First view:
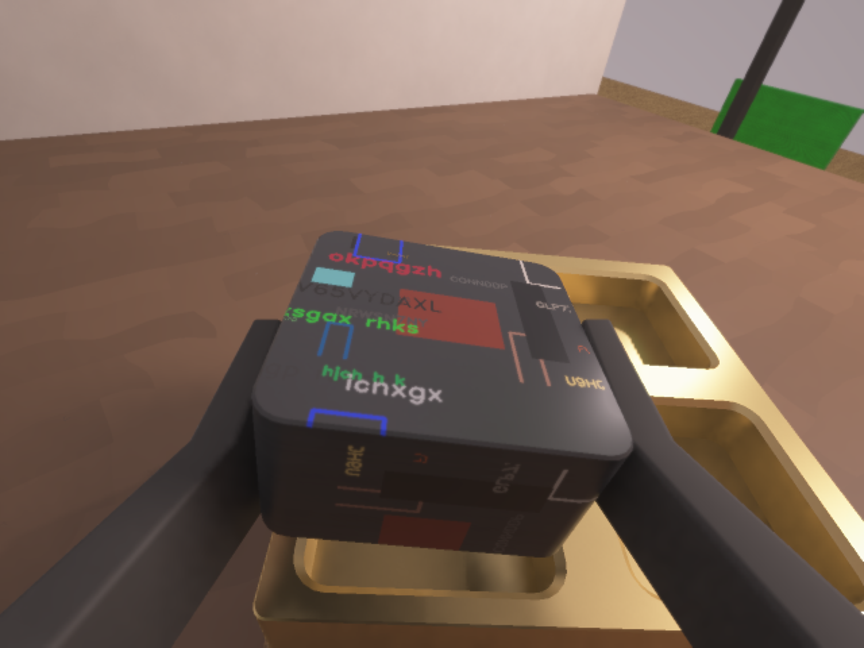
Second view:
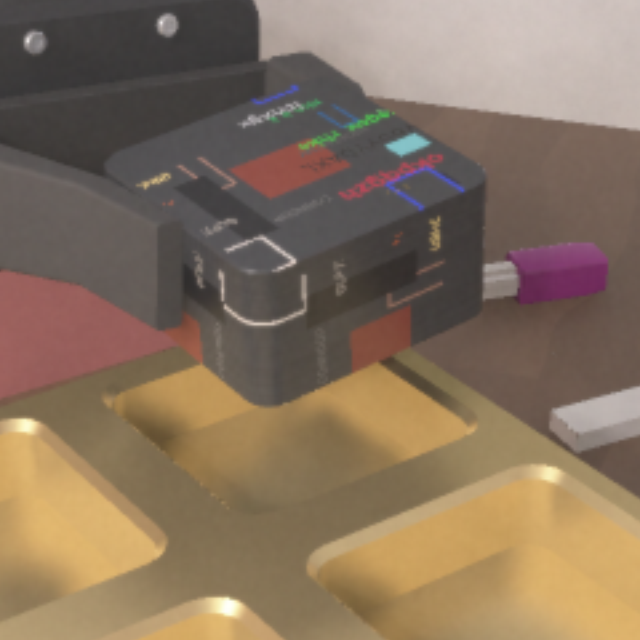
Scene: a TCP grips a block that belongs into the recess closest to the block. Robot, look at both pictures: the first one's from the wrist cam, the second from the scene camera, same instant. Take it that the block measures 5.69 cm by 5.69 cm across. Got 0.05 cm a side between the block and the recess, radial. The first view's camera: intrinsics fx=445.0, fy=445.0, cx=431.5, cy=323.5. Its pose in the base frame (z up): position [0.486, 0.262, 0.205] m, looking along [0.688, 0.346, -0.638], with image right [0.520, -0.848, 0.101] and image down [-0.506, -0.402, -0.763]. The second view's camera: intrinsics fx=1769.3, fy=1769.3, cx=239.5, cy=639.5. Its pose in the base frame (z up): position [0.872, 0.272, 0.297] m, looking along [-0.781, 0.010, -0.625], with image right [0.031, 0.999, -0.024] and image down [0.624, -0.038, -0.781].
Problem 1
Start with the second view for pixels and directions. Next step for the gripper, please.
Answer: Tilt the block's top 2° right and 5° to the far side, pivoting on its lower end. Shift the block 0.0026 m left and 0.0055 m to the near side. Then push it straight in.
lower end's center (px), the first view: (419, 423)
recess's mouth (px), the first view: (432, 467)
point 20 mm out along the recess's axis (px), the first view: (441, 420)
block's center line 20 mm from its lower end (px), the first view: (436, 358)
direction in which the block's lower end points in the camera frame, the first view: [-0.19, 0.78, 0.59]
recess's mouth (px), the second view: (287, 407)
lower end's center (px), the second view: (299, 300)
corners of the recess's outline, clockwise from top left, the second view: (100, 391), (319, 315), (480, 423), (249, 515)
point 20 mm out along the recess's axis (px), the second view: (286, 323)
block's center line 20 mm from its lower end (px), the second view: (294, 214)
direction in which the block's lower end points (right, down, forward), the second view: [0.07, 0.72, 0.69]
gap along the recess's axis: 0.0223 m
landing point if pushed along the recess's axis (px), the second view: (299, 393)
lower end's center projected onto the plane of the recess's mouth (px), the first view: (412, 476)

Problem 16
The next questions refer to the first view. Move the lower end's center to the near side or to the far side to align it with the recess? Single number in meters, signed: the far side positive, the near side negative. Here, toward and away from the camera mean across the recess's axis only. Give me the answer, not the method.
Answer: 0.0037

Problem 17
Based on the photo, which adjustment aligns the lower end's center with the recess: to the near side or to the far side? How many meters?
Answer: 0.0037 m to the far side

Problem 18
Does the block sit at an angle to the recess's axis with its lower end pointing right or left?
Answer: left
